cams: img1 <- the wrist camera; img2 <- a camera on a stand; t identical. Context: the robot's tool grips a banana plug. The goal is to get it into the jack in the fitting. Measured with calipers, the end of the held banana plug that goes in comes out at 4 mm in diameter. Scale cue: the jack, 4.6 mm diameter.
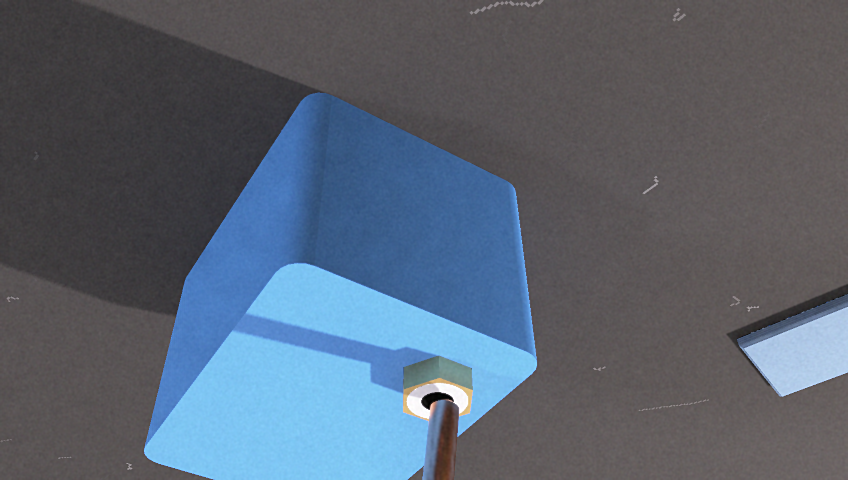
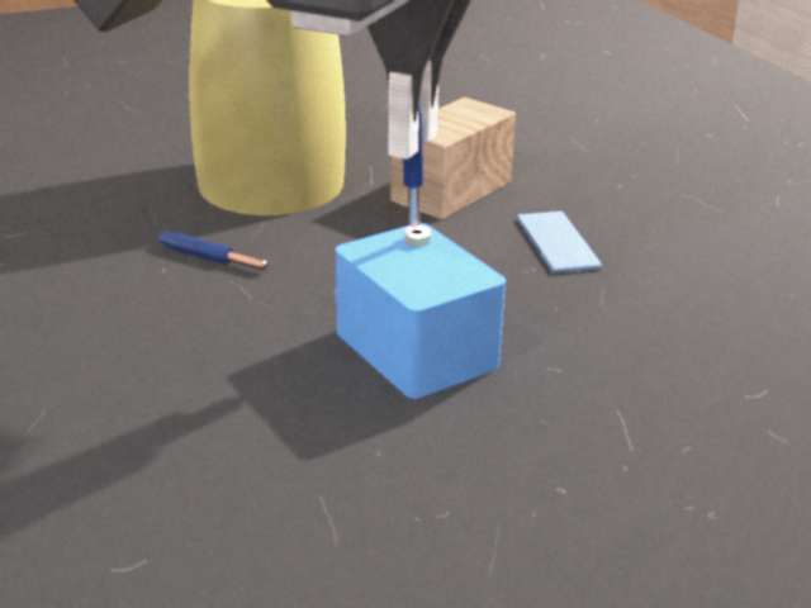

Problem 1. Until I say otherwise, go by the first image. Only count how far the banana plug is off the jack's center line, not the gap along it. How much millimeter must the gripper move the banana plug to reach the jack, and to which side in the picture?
1.0 mm to the left

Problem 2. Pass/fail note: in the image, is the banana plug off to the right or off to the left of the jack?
Off to the right

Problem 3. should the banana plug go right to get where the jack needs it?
no

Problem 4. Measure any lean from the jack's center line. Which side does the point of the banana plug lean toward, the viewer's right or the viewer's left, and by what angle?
The viewer's right, 6.0°

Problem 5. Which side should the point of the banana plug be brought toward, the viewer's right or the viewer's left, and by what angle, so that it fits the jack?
The viewer's left, 6.0°

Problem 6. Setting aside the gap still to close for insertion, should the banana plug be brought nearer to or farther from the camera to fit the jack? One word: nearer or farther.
farther

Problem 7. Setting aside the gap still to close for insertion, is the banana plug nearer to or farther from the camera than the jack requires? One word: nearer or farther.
nearer

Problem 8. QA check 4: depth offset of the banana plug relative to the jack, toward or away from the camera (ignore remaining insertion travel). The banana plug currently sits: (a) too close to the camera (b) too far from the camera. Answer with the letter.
a
